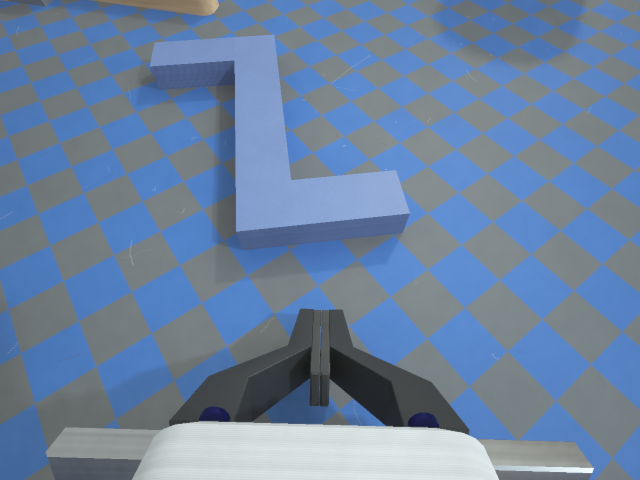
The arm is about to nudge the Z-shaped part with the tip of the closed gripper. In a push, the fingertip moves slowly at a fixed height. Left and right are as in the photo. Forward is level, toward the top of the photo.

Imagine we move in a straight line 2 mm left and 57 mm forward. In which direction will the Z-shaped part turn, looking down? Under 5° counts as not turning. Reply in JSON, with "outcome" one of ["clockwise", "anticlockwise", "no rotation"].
{"outcome": "anticlockwise"}

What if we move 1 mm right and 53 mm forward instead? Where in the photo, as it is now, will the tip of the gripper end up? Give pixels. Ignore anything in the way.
[323, 188]
